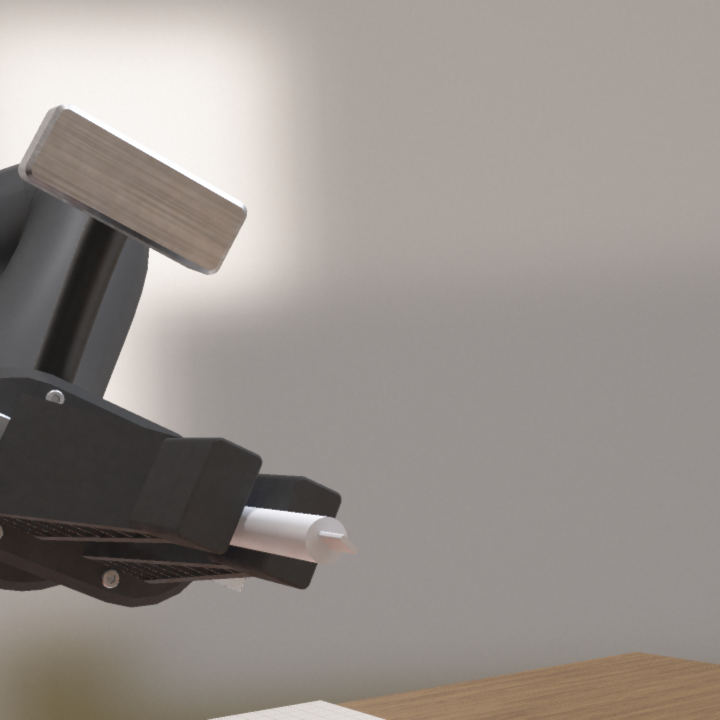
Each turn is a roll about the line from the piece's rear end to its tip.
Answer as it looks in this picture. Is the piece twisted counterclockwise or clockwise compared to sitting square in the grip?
clockwise
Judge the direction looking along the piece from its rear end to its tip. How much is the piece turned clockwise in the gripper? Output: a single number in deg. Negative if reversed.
-18
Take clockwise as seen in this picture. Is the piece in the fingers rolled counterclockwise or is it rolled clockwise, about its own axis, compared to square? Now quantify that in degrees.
18° clockwise
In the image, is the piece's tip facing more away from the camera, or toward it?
toward
